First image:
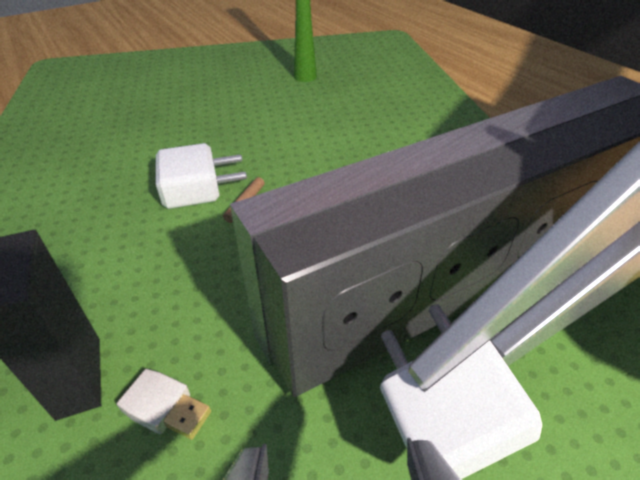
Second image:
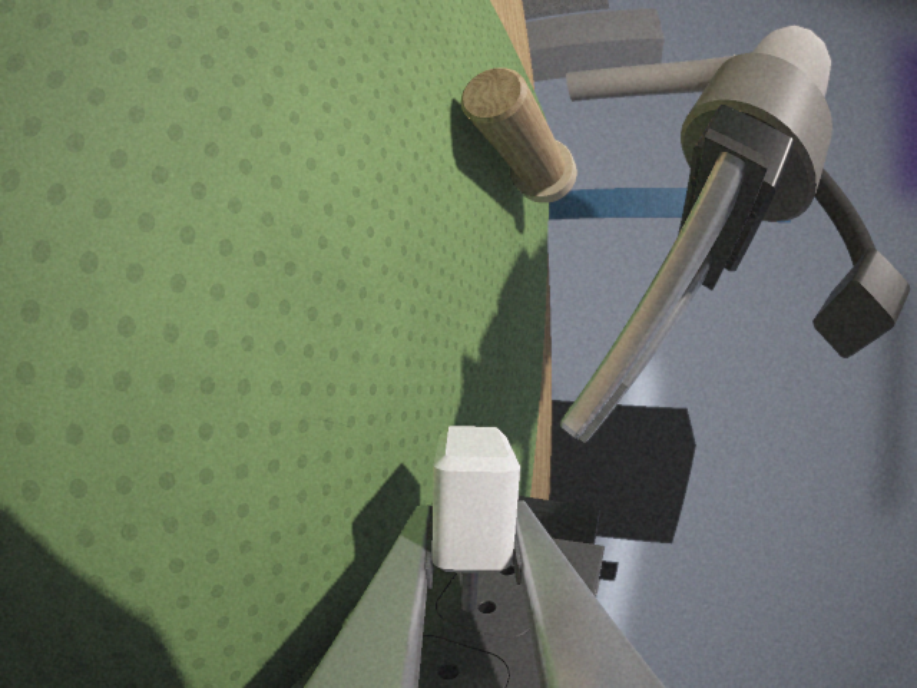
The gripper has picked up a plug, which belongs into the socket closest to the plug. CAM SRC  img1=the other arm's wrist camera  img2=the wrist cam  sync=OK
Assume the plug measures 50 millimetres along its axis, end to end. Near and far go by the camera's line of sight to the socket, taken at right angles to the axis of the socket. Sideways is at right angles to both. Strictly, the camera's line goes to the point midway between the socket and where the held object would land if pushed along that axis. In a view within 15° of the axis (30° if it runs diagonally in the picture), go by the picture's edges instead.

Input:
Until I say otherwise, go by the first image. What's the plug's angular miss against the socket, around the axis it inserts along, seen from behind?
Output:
25 degrees counterclockwise
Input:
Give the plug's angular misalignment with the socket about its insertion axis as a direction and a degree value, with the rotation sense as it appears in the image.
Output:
anticlockwise 25 deg
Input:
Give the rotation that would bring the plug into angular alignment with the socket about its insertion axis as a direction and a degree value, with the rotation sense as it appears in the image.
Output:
clockwise 25 deg
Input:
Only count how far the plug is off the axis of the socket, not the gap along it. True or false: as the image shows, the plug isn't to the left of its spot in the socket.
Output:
True
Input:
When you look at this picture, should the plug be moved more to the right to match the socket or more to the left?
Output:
left
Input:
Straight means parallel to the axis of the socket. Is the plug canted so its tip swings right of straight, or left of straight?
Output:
Right
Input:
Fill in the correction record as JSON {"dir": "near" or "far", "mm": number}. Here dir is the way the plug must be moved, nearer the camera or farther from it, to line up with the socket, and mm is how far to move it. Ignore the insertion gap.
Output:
{"dir": "near", "mm": 10.0}
